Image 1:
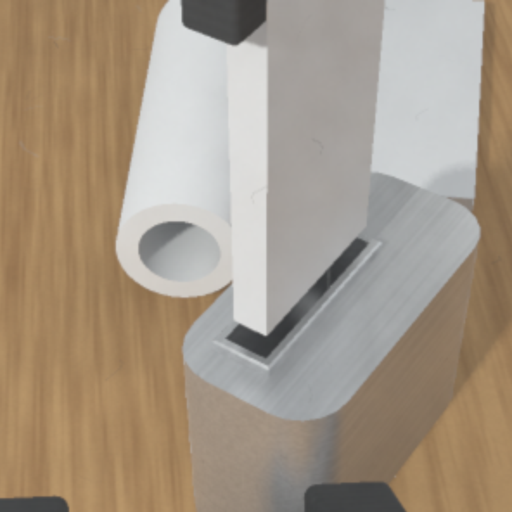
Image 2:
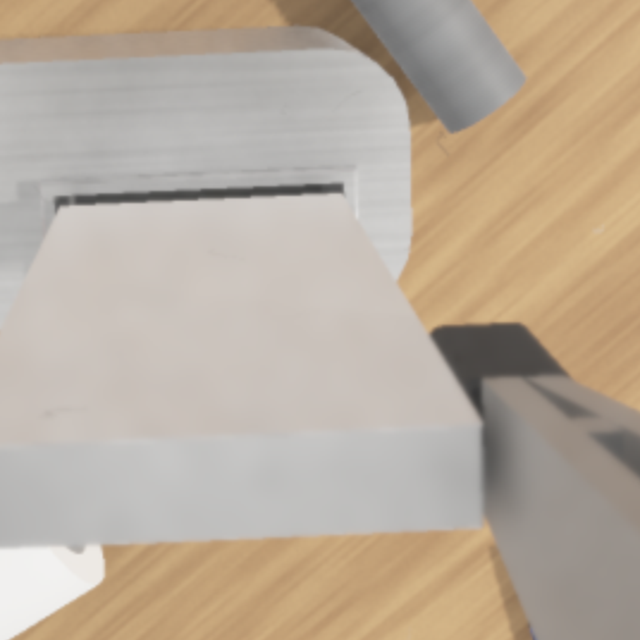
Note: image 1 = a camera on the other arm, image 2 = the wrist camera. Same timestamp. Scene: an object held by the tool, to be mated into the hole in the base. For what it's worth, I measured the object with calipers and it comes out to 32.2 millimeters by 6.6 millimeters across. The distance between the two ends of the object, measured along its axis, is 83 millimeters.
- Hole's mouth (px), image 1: (299,289)

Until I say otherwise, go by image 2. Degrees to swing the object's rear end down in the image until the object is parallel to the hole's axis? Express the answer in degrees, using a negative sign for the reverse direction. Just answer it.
0

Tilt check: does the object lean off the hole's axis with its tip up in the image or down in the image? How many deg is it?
0°

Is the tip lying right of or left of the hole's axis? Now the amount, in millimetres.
0.1 mm right
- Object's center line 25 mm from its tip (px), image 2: (204,276)
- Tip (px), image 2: (202,228)
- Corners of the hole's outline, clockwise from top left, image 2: (53,196), (344,182), (346,253), (58,266)
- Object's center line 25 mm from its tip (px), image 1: (305,160)
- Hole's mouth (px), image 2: (200,225)
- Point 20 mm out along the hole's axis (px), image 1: (301,203)
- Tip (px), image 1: (302,272)
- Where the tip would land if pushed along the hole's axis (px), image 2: (201,220)
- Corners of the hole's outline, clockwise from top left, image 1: (330,225), (369,242), (266,358), (224,338)
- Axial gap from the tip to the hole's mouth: 4.6 mm
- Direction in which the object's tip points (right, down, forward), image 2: [0.00, -0.20, 0.98]
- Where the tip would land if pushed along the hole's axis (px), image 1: (301,291)
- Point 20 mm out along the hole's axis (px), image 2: (201,261)

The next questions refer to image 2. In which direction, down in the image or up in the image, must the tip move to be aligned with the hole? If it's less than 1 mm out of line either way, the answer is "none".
none

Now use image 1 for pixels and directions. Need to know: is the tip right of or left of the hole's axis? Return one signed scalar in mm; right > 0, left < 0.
0.4
